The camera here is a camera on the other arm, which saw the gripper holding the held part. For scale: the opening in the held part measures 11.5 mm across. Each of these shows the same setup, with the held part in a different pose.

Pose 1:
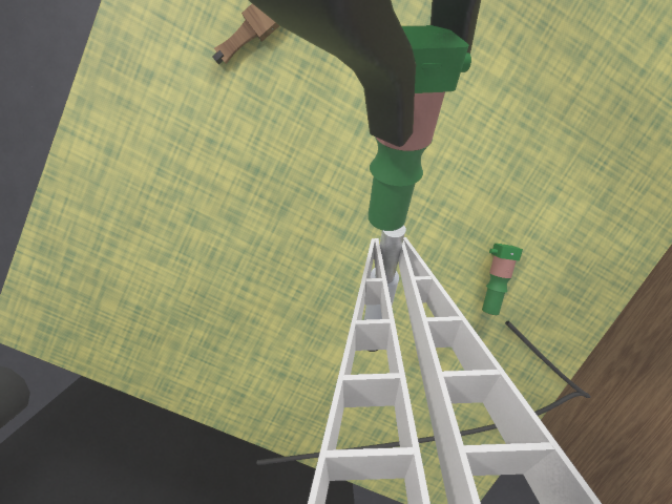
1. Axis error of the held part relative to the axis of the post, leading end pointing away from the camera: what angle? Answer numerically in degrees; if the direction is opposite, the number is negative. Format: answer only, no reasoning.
-3
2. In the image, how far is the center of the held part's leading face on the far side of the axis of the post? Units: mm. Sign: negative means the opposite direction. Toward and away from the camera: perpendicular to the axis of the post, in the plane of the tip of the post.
-10

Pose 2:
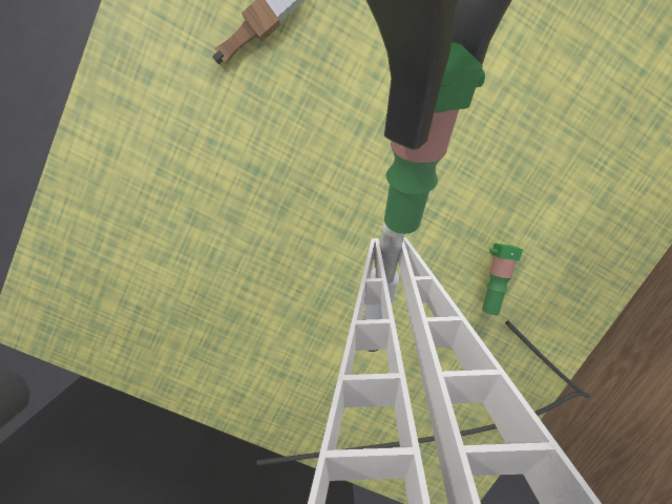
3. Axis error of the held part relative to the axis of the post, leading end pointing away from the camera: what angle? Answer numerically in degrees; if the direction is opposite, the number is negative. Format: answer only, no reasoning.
0
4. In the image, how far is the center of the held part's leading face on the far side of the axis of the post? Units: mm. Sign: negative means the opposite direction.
-4

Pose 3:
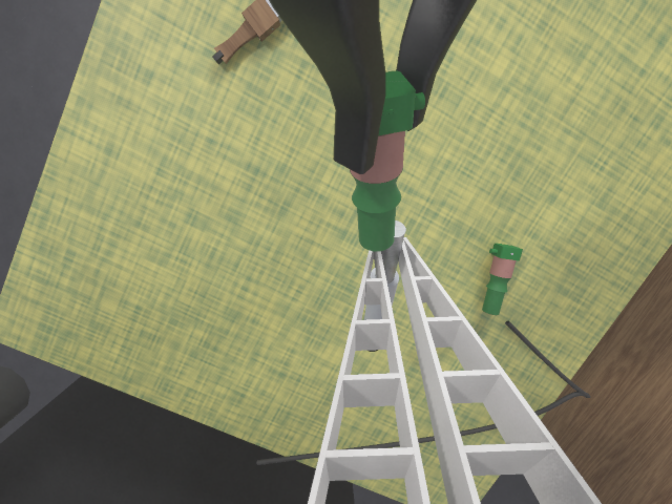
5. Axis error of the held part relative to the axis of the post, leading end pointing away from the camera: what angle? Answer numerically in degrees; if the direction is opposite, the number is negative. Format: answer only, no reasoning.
-2
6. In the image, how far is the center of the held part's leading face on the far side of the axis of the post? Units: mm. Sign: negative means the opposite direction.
-10

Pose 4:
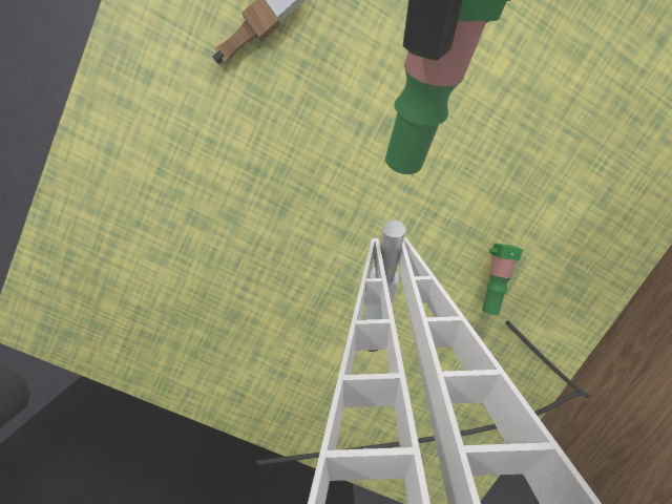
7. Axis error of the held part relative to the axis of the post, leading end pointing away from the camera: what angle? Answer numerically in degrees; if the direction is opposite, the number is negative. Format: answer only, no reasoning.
3
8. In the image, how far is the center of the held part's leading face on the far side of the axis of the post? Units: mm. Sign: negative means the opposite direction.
9

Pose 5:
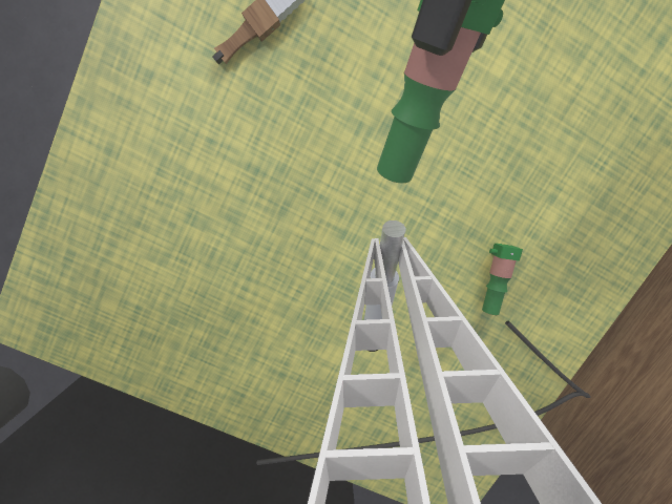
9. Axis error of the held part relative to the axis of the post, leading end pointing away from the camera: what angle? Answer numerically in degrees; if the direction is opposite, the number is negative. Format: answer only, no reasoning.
-13
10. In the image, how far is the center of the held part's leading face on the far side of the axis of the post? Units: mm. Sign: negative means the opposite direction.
8
